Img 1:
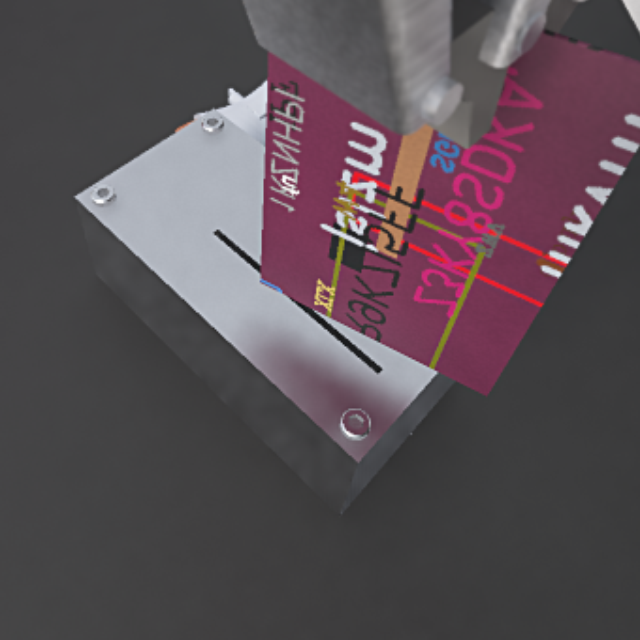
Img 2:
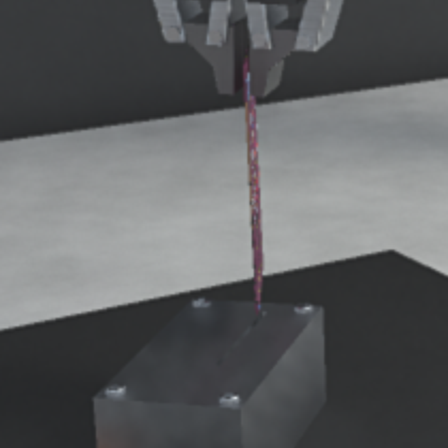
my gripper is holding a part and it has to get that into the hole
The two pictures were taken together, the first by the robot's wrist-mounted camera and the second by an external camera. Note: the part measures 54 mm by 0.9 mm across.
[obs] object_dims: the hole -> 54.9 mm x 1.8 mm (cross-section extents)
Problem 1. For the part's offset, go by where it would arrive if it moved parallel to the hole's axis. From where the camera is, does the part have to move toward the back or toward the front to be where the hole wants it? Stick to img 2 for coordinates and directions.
front
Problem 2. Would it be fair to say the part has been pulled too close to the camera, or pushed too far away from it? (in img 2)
pushed
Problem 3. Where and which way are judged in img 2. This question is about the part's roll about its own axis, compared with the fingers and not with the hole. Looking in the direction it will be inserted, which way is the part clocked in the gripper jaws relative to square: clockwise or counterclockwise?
Counterclockwise
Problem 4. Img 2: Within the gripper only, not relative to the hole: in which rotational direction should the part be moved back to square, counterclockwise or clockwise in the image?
Clockwise
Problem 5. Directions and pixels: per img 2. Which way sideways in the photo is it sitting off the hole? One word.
right
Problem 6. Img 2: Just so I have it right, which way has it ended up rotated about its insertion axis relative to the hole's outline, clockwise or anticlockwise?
Anticlockwise
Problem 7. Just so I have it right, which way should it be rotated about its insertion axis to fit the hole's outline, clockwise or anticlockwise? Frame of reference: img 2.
Clockwise
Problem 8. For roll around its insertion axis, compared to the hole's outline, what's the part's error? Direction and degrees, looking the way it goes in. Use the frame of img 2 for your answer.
Counterclockwise 15°
